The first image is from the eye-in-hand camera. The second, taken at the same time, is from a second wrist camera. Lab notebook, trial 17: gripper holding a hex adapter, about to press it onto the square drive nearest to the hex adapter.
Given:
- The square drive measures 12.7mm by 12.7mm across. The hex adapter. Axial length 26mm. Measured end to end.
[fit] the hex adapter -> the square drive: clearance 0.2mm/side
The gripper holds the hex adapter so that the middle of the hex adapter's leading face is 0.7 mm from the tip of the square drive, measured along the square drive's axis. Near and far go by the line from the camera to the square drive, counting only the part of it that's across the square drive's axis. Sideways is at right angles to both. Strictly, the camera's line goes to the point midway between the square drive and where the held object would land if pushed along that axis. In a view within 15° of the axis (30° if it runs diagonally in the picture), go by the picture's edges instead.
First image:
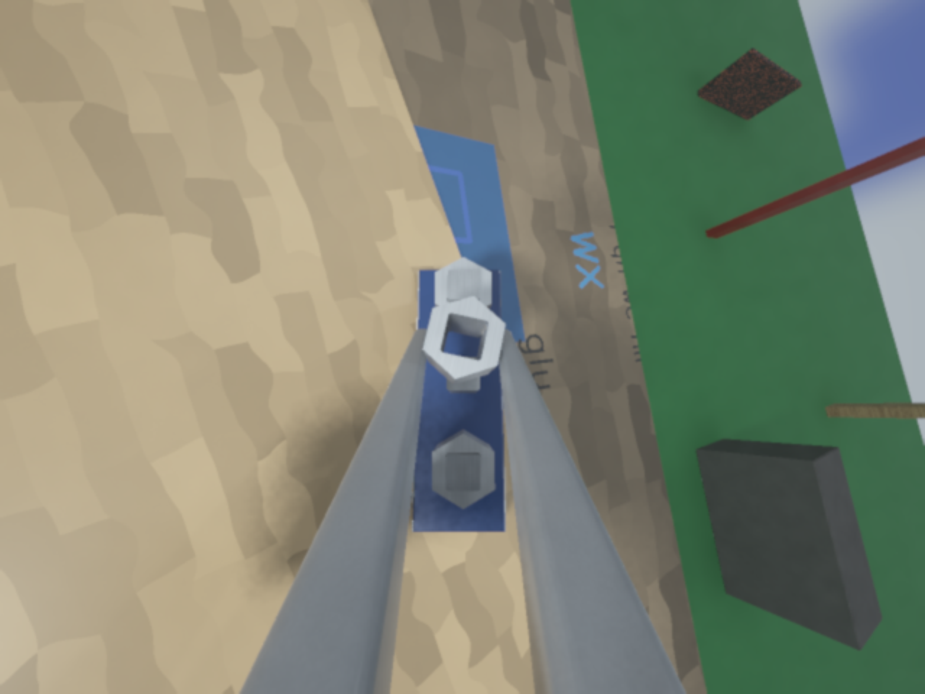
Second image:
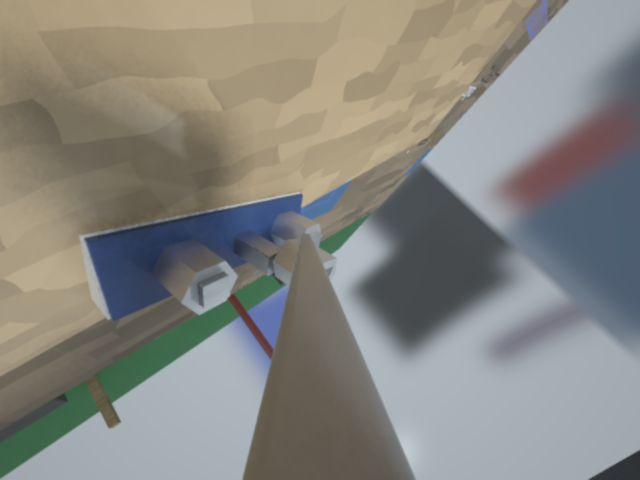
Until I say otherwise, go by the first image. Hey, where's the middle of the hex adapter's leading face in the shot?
(461, 350)
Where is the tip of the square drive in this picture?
(463, 373)
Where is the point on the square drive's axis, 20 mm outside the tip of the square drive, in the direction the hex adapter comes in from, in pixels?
(463, 367)
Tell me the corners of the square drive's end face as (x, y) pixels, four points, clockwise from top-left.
(446, 357), (479, 357), (479, 390), (446, 390)
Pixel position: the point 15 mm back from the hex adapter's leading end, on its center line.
(463, 343)
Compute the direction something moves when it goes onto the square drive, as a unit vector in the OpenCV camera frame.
[0.00, 0.18, 0.98]
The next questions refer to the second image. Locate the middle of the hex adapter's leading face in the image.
(288, 256)
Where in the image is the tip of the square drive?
(276, 262)
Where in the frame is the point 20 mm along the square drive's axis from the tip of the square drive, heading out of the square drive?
(303, 279)
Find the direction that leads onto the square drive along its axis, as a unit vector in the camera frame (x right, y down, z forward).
[-0.80, -0.40, 0.45]
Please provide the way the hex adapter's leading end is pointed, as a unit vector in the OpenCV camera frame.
[-0.79, -0.43, 0.43]
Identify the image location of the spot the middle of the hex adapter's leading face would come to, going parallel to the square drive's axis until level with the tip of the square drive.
(287, 256)
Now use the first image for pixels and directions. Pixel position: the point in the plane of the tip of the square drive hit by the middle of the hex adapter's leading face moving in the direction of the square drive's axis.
(461, 351)
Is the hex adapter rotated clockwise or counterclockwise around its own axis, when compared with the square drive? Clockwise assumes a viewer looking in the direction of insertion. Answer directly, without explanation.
Clockwise
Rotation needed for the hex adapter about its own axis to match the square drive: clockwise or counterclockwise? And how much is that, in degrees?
12° counterclockwise
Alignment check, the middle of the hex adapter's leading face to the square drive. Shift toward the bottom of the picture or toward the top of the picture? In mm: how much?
8.9 mm down
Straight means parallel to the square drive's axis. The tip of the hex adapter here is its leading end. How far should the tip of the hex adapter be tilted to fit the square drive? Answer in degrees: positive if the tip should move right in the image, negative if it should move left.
+3°
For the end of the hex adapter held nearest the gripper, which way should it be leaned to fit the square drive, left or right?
left
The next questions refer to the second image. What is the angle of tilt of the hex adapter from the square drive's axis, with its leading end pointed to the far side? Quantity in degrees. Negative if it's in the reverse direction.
-2
